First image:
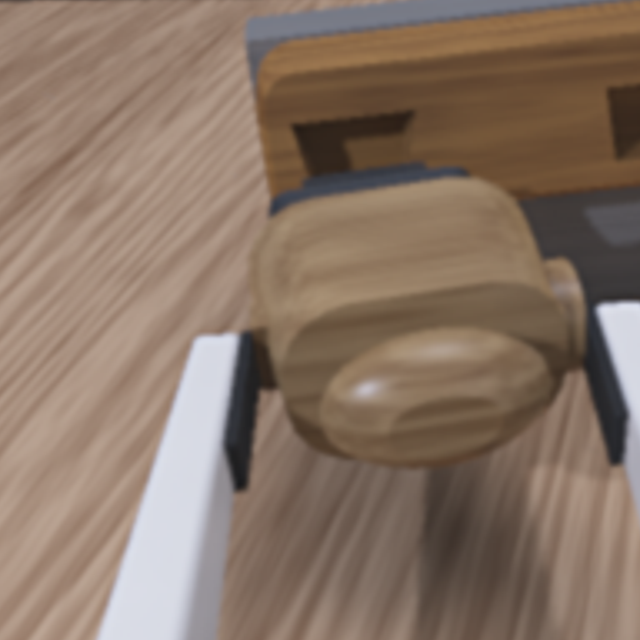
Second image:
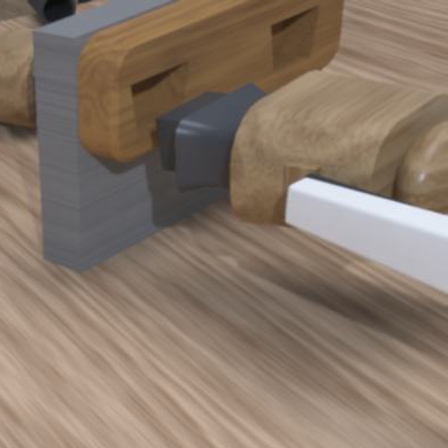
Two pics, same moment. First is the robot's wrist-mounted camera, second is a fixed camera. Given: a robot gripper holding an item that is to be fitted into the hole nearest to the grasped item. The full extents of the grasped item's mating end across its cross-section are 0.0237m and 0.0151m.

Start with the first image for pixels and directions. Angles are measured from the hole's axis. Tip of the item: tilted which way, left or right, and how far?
5.1° to the left
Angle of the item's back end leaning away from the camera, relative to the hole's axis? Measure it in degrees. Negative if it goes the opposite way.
-2.5
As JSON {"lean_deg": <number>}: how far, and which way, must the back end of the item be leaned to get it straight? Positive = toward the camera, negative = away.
{"lean_deg": -2.5}
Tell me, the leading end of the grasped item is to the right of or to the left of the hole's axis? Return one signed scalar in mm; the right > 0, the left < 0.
0
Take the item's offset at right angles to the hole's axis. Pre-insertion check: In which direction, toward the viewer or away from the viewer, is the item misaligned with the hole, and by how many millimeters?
Away from the viewer, 8 mm
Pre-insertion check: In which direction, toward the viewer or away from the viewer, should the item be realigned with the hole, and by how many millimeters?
Toward the viewer, 8 mm
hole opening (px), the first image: [356, 155]
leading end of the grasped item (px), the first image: [365, 205]
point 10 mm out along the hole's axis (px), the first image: [359, 177]
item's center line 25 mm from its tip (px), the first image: [385, 260]
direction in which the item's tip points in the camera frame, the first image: [-0.14, -0.58, 0.81]
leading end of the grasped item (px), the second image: [180, 131]
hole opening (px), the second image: [160, 100]
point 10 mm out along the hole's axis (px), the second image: [190, 107]
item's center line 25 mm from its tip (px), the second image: [264, 143]
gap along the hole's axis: 6 mm
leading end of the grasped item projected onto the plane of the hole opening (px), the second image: [161, 127]
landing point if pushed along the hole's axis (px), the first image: [363, 191]
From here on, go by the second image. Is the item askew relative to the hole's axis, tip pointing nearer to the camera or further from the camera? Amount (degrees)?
nearer, 3.5°
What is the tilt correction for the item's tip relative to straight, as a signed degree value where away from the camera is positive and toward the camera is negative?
+3.5°
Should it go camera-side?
Yes.
